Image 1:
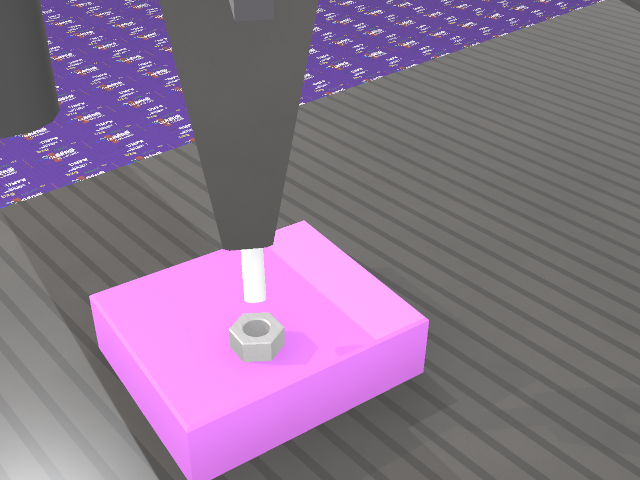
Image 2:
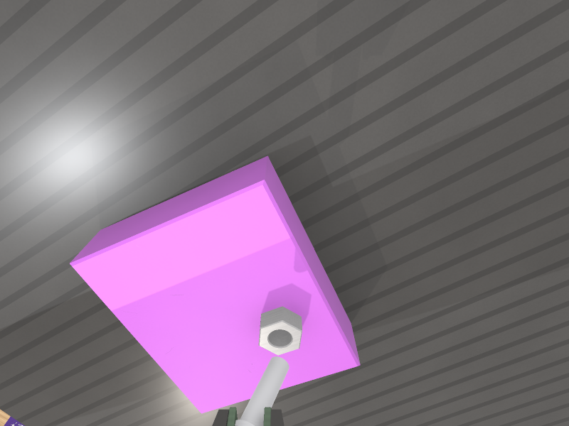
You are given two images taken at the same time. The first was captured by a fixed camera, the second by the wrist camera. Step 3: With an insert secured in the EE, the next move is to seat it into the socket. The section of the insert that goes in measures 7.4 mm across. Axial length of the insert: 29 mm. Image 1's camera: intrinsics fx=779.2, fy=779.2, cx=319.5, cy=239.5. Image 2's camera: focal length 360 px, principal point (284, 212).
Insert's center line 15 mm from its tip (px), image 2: (263, 398)
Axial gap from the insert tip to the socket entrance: 12.2 mm
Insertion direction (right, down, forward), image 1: [-0.01, 0.83, 0.55]
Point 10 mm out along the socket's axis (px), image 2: (279, 359)
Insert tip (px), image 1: (255, 299)
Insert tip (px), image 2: (279, 364)
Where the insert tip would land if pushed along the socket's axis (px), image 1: (256, 327)
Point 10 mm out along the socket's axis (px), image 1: (255, 304)
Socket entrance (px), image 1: (256, 327)
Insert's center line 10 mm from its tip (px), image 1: (253, 271)
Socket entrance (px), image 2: (280, 338)
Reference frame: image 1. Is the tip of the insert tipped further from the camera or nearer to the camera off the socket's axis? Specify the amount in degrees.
21° nearer
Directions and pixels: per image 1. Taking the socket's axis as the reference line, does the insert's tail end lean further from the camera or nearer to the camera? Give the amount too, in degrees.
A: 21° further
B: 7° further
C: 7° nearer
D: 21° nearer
A
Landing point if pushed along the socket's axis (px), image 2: (280, 338)
